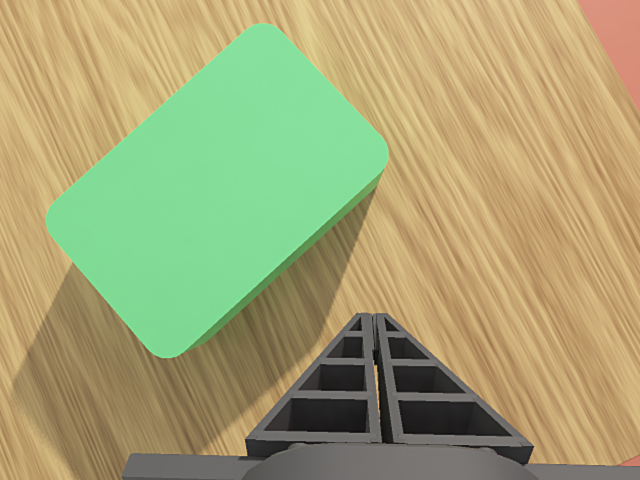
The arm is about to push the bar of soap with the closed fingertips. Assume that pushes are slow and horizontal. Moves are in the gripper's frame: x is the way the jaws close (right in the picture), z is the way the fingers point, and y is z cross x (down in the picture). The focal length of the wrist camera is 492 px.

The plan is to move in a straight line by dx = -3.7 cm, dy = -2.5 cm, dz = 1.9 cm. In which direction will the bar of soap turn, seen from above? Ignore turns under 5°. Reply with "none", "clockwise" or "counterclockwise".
none
